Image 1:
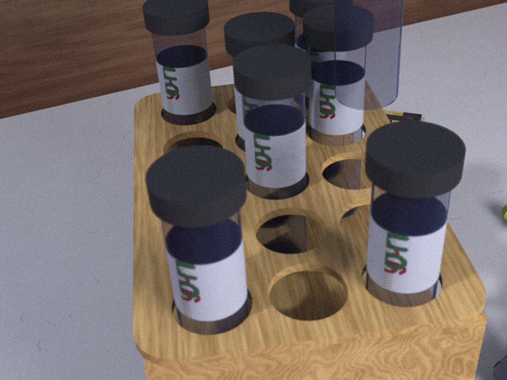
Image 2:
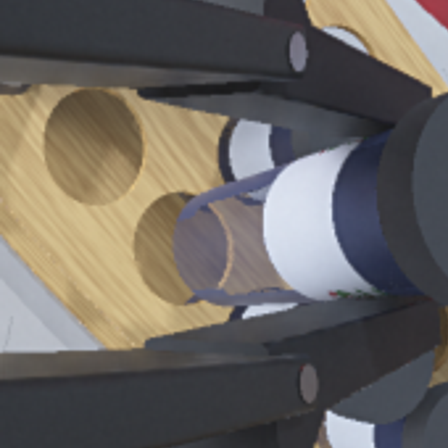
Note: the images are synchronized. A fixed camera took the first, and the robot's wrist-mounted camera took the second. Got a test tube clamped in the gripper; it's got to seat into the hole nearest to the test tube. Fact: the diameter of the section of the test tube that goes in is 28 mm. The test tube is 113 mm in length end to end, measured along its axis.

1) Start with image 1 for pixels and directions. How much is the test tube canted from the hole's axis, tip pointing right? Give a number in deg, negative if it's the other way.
+1

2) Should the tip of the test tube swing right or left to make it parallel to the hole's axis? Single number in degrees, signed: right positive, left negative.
-1

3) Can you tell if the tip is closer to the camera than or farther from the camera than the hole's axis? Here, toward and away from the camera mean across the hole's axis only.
Closer

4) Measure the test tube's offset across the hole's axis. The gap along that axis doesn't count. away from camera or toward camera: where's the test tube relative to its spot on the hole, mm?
toward camera, 2 mm

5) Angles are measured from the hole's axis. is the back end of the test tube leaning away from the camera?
no

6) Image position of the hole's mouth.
[353, 170]

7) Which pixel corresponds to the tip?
[366, 94]

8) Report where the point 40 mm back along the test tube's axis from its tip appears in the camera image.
[368, 10]

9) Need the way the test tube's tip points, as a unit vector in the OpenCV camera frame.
[0.08, 0.77, 0.63]

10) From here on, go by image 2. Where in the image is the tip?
[223, 247]

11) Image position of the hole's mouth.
[184, 248]

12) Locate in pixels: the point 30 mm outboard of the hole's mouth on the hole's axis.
[221, 247]

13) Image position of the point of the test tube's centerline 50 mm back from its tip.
[313, 230]

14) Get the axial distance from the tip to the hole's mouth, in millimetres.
43 mm

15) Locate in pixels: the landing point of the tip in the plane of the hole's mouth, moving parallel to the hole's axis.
[169, 249]

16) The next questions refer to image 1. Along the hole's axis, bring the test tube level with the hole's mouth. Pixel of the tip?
[362, 173]
